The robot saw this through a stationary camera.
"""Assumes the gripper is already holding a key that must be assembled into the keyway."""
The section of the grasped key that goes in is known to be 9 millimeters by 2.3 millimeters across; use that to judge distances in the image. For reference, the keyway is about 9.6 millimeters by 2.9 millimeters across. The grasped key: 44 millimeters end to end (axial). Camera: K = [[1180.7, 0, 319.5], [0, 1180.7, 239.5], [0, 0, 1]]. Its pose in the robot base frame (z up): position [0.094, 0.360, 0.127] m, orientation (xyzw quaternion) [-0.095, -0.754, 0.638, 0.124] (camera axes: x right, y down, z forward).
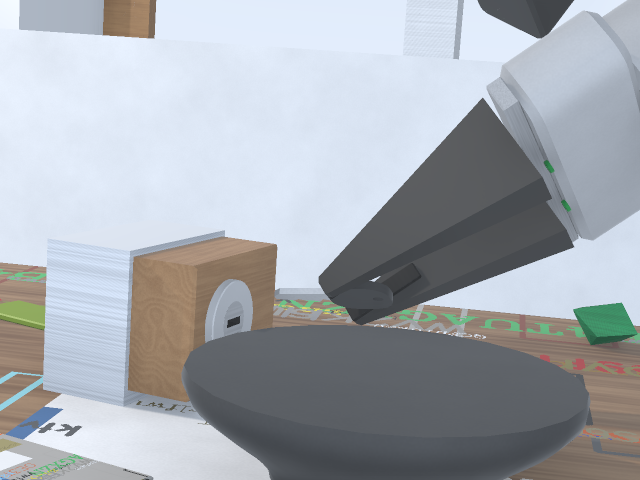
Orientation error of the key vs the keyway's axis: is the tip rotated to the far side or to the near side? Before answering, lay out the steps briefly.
If it were straight, the key would be seen about 65° from end-on
It's seen about 72° from end-on
Its rear end leans 72 - 65 = 7° to the far side, so its tip points to the near side
=> near side
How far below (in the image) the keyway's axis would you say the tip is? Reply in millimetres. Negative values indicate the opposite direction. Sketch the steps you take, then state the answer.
Tip at (275, 294), keyway at (233, 321)
Gap along the axis ≈ 3.4 mm
Pushed straight in, it lands at (267, 293)
Its miss has a component of 33.6 px toward the top of the picture
Scale that way ≈ 2.74 px/mm
Offset = 33.6 / 2.74 = 12.3 mm
=> -12.3
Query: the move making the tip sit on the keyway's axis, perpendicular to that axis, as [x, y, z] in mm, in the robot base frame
[17.3, 19.1, -6.3]
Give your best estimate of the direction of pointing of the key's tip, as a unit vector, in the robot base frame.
[0.83, -0.55, -0.12]
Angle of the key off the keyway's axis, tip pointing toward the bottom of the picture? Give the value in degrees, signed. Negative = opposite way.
9
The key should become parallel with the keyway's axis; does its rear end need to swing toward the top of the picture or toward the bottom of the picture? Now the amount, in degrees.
down, 9°
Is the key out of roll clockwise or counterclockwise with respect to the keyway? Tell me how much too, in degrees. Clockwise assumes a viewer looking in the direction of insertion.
clockwise, 28°
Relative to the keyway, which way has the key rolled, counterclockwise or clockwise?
clockwise
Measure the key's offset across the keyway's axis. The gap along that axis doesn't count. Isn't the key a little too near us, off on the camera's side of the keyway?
No
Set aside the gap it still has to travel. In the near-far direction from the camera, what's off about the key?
It's too far from the camera.
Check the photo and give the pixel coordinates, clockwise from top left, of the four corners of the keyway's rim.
(227, 320), (240, 315), (239, 323), (226, 328)
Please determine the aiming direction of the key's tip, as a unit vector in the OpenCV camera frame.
[-0.96, 0.01, 0.28]
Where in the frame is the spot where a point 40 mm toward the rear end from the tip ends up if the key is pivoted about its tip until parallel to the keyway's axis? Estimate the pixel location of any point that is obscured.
(374, 310)
